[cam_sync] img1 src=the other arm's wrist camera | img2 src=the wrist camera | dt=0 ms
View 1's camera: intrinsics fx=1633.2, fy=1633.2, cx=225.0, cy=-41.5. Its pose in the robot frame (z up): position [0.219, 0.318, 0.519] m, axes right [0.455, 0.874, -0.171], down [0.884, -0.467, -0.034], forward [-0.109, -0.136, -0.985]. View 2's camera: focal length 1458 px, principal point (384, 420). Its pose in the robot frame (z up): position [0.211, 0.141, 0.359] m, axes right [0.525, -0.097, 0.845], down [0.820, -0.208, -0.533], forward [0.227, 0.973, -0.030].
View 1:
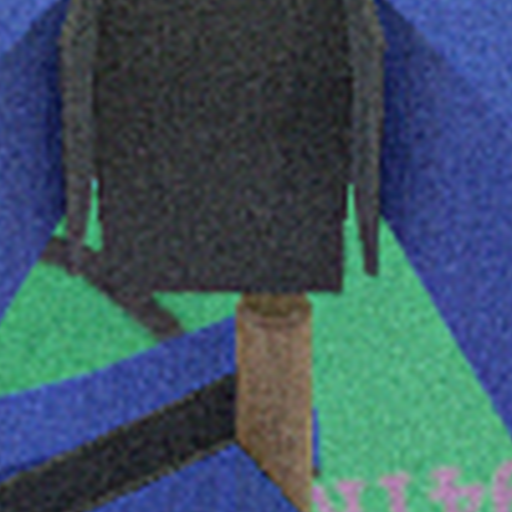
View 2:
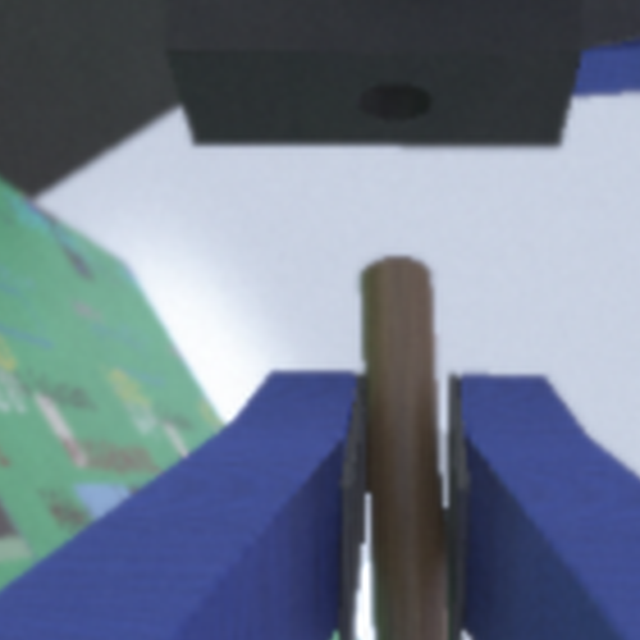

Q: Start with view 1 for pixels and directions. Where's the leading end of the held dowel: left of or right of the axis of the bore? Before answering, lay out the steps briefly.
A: Tip at (273, 299), bore at (222, 166)
Gap along the axis ≈ 15.6 mm
Pushed straight in, it lands at (276, 167)
Its miss has a component of 53.6 px right
Scale that way ≈ 11.06 px/mm
Offset = 53.6 / 11.06 = 4.8 mm
=> right
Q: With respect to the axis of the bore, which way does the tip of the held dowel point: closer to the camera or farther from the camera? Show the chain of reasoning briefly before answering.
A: Tip at (273, 299)
20 mm back along its center line: (275, 458)
If it were straight, that would be at (271, 452)
The difference has a component of 6.5 px closer to the camera
At about 7.47 px/mm, that's 6.5 / 7.47 = 0.9 mm
Its back end leans asin(0.9 / 20) = 3° that way, so its tip points farther from the camera
=> farther
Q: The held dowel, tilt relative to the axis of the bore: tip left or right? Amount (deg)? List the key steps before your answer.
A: Tip at (273, 299)
20 mm back along its center line: (275, 458)
If it were straight, that would be at (271, 452)
The difference has a component of 4.1 px right
At about 9.93 px/mm, that's 4.1 / 9.93 = 0.4 mm
Its back end leans asin(0.4 / 20) = 1° that way, so its tip points left
=> 1 degree left
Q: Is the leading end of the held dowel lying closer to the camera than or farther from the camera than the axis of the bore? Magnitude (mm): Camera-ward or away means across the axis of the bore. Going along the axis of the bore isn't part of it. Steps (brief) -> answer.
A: View 1: tip at (273, 299), bore at (222, 166)
View 2: tip at (395, 266), bore at (395, 102)
Let g be the gap along the axis, d the offset away from view 1's camera, and s the offset to the right in view 1
s ≈ 4.8 mm
In view 1 it looks 12.6 mm out along the axis: 0.8 g - 0.59 d + 0.01 s = 12.6
In view 2 it looks 0.1 mm across the axis (right is positive): -1.0 d + 0.02 s = 0.1
Solving: g = 15.7 mm, d = 0.0 mm
=> 0.0 mm
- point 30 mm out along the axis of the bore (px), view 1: (223, 411)
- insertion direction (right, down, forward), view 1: [0.00, -0.87, -0.49]
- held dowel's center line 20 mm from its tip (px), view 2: (403, 460)
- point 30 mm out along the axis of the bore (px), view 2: (393, 389)
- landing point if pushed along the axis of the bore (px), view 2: (396, 125)
